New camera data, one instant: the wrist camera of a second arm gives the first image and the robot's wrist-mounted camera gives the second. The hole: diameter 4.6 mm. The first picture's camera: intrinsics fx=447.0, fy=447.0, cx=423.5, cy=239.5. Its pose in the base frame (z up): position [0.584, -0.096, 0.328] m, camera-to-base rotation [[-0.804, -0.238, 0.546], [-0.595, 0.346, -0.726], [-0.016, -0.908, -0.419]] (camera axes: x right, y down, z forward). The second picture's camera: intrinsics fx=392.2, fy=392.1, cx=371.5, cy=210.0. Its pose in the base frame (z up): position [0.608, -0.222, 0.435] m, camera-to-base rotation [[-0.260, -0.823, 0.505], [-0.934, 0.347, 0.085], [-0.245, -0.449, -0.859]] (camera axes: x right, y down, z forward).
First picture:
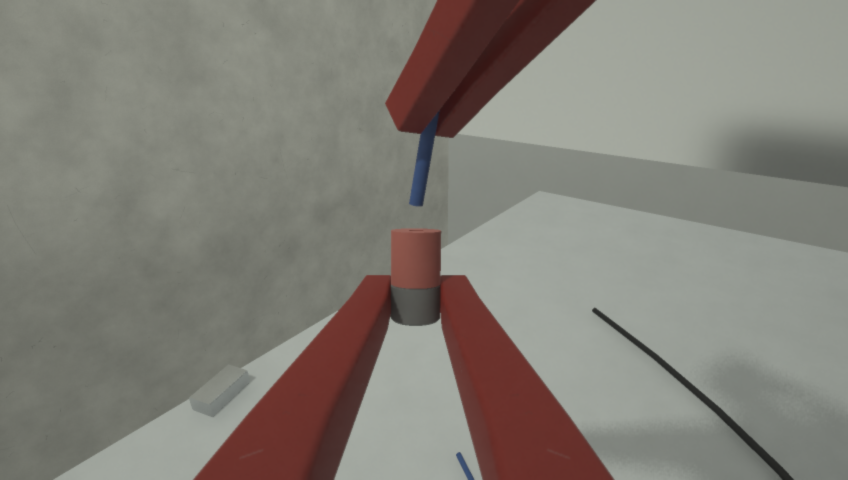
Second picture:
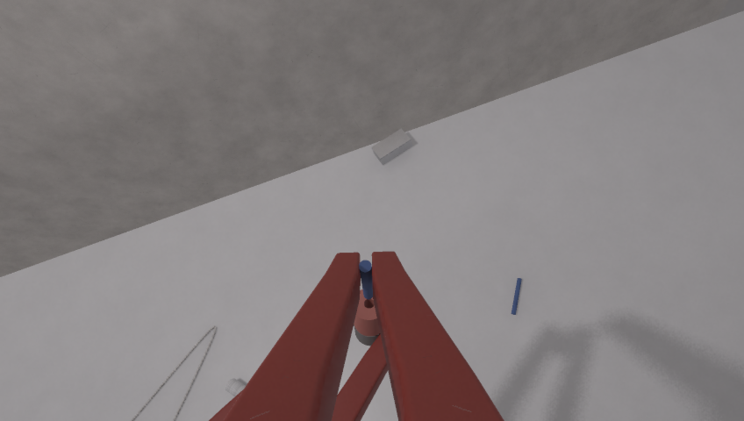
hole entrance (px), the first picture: (416, 230)
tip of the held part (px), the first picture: (415, 204)
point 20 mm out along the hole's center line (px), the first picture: (416, 162)
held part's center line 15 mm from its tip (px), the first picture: (424, 154)
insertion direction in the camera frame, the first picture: [-0.01, 0.99, 0.11]
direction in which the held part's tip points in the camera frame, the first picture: [-0.17, 0.94, 0.30]
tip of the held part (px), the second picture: (368, 294)
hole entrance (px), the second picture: (369, 303)
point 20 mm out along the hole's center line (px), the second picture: (367, 278)
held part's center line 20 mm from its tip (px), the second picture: (366, 280)
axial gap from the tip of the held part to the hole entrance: 7.7 mm
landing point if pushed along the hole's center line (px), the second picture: (369, 303)
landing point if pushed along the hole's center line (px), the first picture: (415, 230)
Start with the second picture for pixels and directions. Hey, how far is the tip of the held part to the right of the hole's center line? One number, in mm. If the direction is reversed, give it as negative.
0.0
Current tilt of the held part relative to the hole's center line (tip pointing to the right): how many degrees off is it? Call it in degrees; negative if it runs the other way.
+1
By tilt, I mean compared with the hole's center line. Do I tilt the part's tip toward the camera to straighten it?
Yes.
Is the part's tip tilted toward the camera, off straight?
No.
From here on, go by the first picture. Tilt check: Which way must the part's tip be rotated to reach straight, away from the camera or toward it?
The tip must be rotated 11° toward the camera.
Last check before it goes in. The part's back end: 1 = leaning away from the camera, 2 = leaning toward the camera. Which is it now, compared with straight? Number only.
2
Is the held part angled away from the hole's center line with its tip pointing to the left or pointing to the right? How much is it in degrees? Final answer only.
9° left
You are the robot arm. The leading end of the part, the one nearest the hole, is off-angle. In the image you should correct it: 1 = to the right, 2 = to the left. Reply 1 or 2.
1
